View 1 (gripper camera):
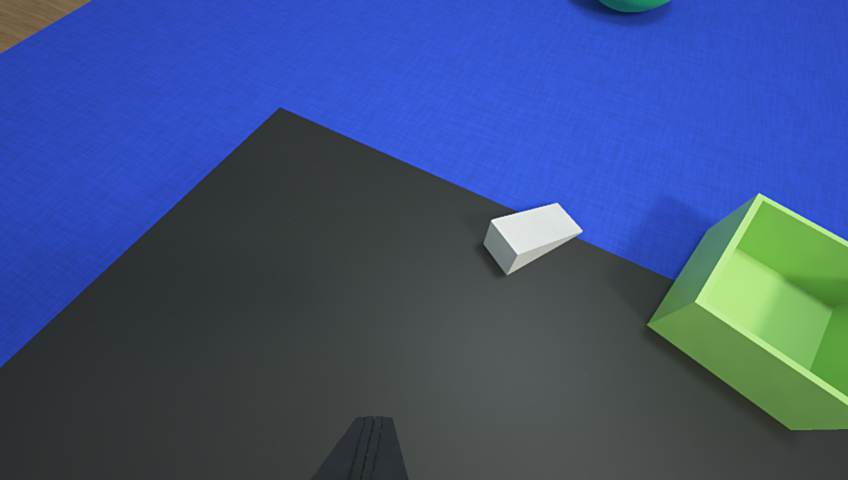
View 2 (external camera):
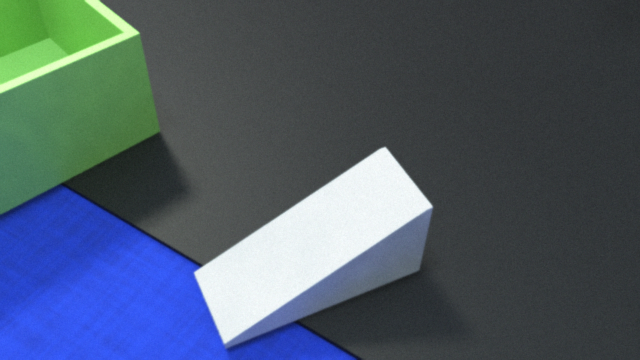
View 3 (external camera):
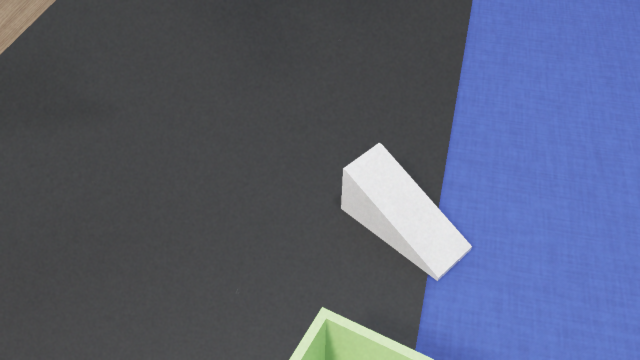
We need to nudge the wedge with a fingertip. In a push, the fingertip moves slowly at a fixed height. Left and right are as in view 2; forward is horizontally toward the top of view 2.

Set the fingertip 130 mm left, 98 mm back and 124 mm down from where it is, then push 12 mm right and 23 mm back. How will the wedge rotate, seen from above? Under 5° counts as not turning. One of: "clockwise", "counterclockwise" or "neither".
counterclockwise
